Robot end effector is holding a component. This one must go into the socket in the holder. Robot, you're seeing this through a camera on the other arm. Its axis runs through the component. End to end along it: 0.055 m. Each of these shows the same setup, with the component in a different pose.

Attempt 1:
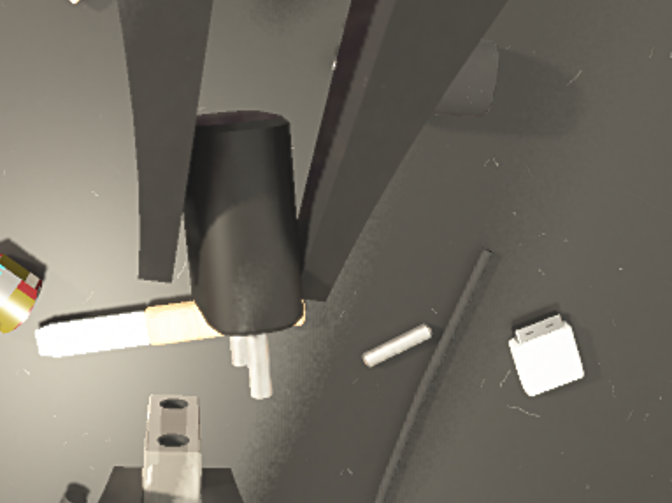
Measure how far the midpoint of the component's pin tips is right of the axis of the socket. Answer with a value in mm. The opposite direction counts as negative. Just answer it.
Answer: 15.8
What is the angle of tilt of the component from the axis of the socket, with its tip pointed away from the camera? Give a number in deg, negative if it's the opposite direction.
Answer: 2
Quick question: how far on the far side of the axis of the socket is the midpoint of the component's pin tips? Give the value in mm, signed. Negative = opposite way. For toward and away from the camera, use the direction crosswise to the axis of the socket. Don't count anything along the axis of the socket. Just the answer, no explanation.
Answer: 7.1
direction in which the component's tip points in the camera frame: [0.09, 0.96, 0.26]

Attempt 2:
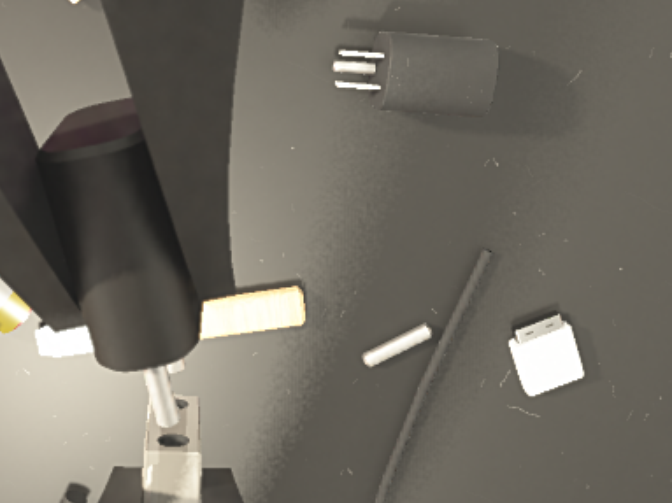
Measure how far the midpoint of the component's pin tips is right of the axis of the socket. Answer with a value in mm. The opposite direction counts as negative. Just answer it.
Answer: -0.3
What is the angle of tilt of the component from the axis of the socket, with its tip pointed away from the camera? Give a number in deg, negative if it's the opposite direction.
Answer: 11
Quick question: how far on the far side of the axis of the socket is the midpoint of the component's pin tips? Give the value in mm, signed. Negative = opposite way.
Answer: -6.3
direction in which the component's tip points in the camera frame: [0.19, 0.89, 0.40]

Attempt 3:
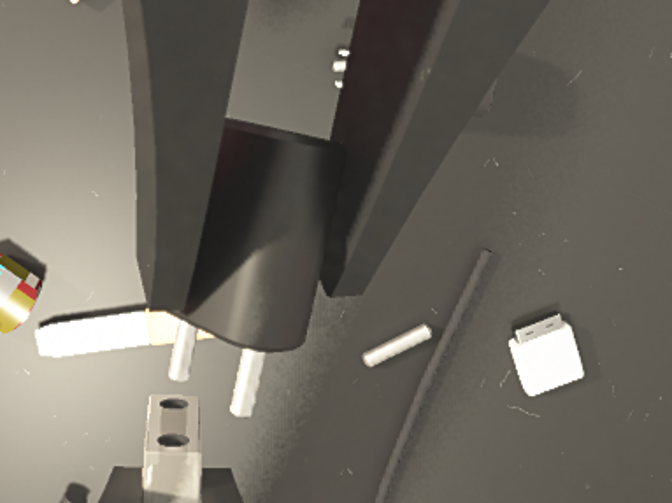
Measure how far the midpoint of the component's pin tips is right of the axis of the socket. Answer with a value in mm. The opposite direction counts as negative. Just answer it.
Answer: 6.8
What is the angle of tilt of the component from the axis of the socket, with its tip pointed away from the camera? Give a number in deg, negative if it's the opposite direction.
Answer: -1
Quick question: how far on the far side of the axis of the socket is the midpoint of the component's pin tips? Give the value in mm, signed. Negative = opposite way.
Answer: -0.5
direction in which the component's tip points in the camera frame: [-0.20, 0.96, 0.20]

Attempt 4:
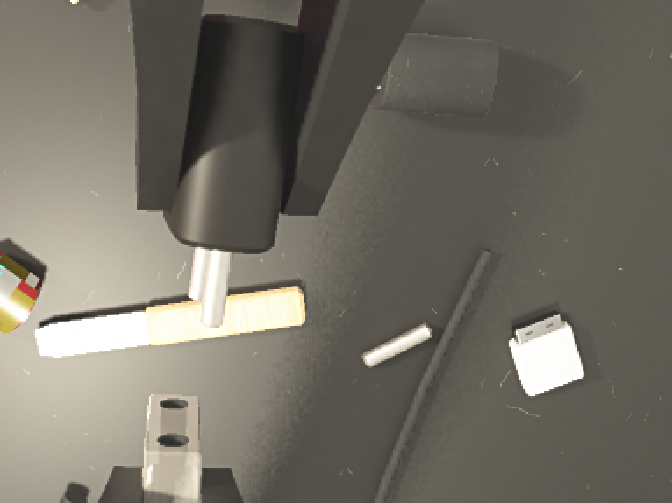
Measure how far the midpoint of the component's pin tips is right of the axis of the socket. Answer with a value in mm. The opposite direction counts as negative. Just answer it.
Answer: 5.5
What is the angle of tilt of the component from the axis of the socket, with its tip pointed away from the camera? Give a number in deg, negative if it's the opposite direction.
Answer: 0
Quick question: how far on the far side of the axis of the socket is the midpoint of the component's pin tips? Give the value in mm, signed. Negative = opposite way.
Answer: -0.8
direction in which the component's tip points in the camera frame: [-0.13, 0.97, 0.21]

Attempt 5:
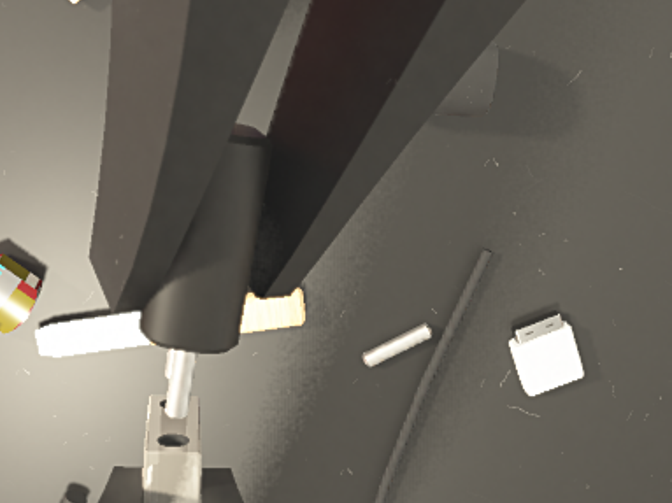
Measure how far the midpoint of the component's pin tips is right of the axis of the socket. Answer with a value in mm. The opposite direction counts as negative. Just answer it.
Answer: 0.1
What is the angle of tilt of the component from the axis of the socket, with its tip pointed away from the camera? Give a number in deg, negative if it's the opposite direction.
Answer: 2
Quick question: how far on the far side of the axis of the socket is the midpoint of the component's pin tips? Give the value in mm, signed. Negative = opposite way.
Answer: 0.1
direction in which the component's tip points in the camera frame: [-0.16, 0.96, 0.24]

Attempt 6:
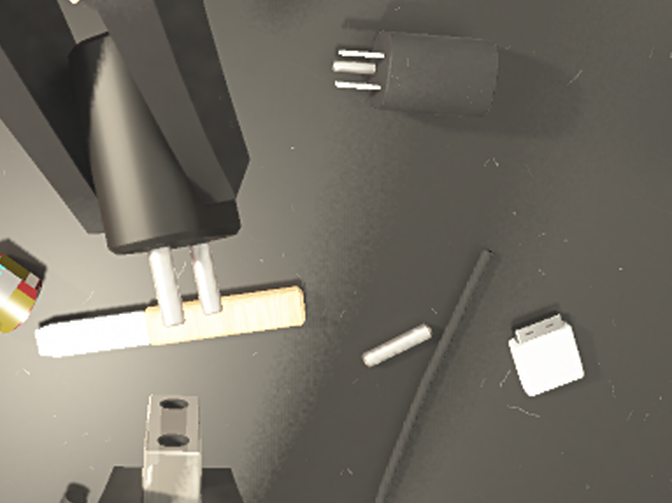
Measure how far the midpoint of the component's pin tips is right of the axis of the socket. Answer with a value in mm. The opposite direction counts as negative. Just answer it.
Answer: 3.7
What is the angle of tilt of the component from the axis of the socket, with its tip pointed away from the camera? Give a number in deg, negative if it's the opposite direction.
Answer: -13
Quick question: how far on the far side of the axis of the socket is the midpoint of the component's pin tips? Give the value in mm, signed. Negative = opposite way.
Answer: 0.3
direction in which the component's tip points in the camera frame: [0.20, 0.98, 0.00]

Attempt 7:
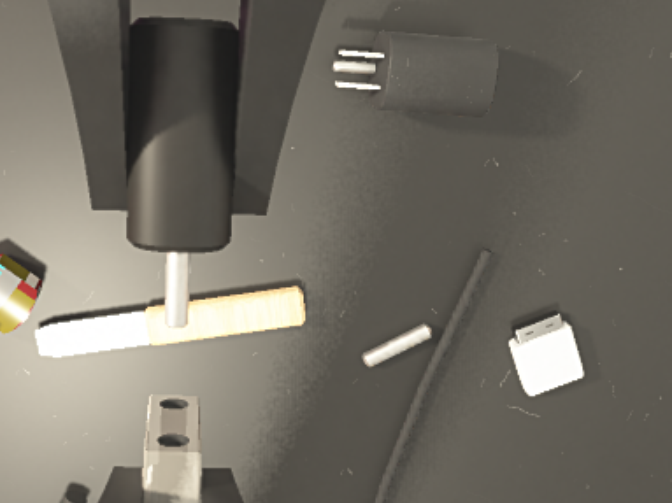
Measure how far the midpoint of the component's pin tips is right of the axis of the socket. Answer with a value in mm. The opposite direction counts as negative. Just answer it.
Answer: 0.0
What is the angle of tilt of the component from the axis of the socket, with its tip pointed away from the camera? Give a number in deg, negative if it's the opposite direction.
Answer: 0
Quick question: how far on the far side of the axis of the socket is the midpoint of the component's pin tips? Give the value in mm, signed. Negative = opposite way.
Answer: 0.0
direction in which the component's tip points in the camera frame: [-0.04, 0.97, 0.22]

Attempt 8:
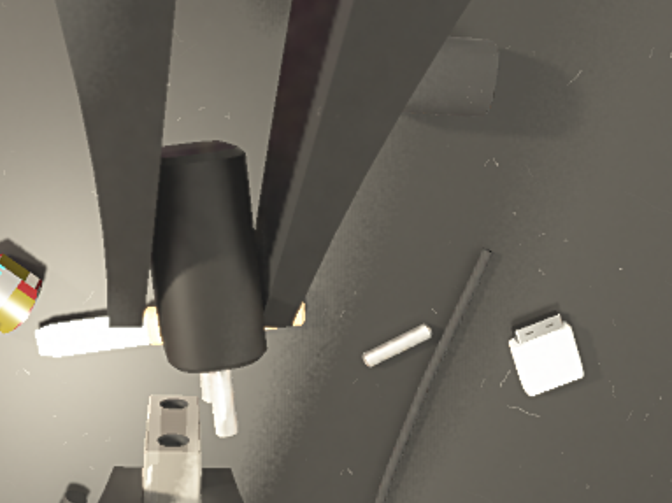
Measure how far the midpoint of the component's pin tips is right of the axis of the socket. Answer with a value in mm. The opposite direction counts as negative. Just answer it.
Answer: 9.4
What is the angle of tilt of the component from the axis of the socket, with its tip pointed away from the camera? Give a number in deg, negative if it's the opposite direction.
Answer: 0
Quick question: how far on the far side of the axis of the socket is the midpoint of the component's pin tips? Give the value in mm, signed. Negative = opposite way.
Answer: 0.6
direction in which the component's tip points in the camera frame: [0.11, 0.97, 0.23]
